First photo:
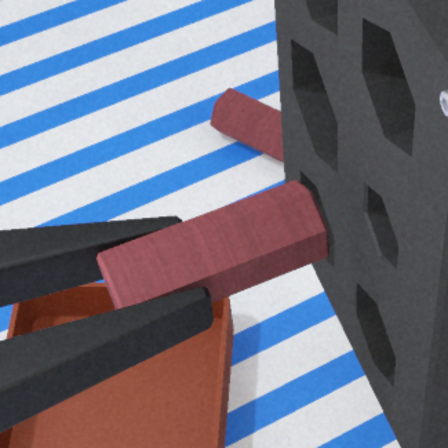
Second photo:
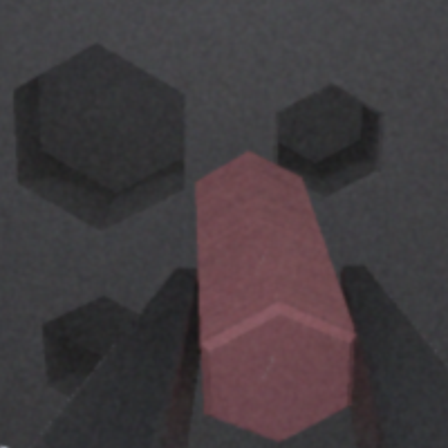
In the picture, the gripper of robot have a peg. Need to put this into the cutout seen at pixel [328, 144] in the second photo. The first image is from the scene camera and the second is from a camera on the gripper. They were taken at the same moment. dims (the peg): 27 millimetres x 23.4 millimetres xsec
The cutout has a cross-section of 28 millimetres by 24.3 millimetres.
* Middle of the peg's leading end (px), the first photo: [314, 216]
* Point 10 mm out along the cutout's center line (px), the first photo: [350, 238]
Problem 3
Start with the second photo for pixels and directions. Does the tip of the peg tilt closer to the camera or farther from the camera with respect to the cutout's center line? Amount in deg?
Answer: 2 deg closer
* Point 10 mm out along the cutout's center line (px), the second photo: [333, 157]
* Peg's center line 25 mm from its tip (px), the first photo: [242, 244]
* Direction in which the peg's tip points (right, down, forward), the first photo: [0.89, -0.37, 0.27]
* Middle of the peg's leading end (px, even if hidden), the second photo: [249, 205]
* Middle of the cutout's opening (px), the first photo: [380, 228]
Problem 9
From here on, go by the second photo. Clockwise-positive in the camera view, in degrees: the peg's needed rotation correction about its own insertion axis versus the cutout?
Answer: 2°
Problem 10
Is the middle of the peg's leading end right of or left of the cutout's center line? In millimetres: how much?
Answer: 21 mm left
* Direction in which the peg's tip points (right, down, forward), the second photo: [-0.05, -0.20, 0.98]
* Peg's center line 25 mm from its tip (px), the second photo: [257, 255]
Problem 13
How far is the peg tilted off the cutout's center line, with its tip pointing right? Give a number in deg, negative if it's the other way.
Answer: -2
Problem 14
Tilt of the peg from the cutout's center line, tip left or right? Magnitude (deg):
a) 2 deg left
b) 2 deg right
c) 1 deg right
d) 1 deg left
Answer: a
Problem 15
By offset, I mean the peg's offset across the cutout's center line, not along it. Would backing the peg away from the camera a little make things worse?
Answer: Yes
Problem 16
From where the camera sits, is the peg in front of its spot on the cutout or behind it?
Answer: behind
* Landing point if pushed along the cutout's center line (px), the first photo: [355, 203]
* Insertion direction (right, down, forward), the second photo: [0.00, -0.17, 0.98]
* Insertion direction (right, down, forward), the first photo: [0.91, -0.31, 0.27]
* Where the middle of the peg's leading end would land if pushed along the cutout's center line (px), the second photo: [247, 183]
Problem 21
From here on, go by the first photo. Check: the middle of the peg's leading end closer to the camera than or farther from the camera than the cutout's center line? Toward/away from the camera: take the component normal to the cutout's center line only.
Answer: Farther
